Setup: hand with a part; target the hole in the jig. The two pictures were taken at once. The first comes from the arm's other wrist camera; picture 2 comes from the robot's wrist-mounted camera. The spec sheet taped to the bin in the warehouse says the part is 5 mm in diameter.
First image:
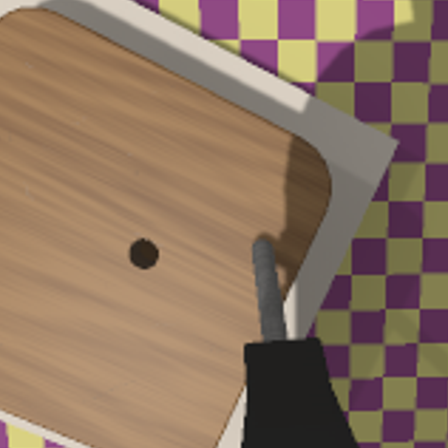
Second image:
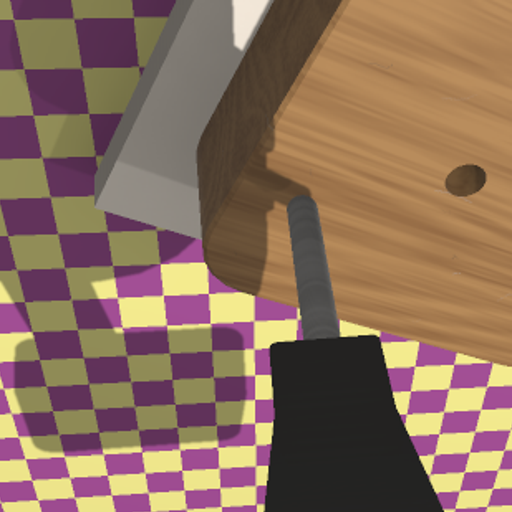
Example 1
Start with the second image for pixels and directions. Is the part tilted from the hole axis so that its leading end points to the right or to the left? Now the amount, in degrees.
left, 2°

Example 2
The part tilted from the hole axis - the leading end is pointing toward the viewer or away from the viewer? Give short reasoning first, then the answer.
Leading end at (302, 208)
30 mm back along its center line: (315, 295)
If it were straight, that would be at (321, 349)
The difference has a component of 45.1 px toward the viewer
At about 4.53 px/mm, that's 45.1 / 4.53 = 10.0 mm
Its back end leans asin(10.0 / 30) = 19° that way, so its leading end points away from the viewer
Answer: away

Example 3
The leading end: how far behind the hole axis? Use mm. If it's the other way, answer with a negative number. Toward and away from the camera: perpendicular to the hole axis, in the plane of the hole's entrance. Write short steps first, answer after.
Leading end at (302, 208), hole at (465, 180)
Gap along the axis ≈ 3.8 mm
Pushed straight in, it lands at (299, 192)
Its miss has a component of 22.6 px toward the viewer
Scale that way ≈ 4.5 px/mm
Offset = 22.6 / 4.5 = 5.0 mm
Answer: -5.0
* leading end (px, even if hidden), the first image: (262, 248)
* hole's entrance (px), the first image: (143, 254)
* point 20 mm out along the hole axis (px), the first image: (132, 262)
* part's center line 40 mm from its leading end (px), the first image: (274, 335)
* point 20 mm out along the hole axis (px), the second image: (487, 268)
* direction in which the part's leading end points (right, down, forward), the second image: [-0.10, -0.60, 0.79]
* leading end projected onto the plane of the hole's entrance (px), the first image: (261, 247)
